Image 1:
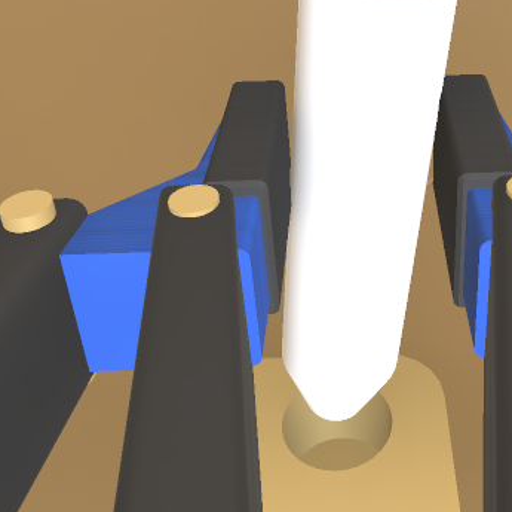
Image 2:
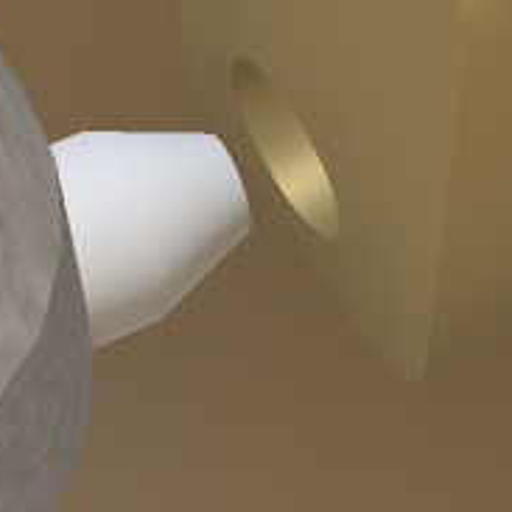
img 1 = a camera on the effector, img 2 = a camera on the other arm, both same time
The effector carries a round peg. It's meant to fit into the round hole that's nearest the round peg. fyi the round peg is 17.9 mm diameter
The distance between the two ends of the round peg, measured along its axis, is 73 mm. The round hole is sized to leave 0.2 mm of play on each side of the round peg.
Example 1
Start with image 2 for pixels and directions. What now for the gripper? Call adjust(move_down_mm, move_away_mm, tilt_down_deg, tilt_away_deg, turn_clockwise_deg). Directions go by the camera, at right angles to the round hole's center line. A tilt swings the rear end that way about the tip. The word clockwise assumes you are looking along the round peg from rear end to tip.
adjust(-0.1, 0.0, 7, 0, 0)
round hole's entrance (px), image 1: (337, 421)
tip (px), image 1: (335, 395)
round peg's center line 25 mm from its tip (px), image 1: (347, 282)
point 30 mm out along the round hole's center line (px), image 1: (328, 281)
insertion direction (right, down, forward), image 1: [0.02, 0.87, 0.48]
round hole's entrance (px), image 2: (285, 149)
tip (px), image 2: (228, 183)
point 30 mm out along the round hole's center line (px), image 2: (0, 313)
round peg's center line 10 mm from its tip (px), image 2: (128, 224)
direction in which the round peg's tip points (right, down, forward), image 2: [0.90, -0.41, 0.18]
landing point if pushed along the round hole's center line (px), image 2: (285, 150)
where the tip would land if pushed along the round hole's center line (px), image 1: (336, 421)
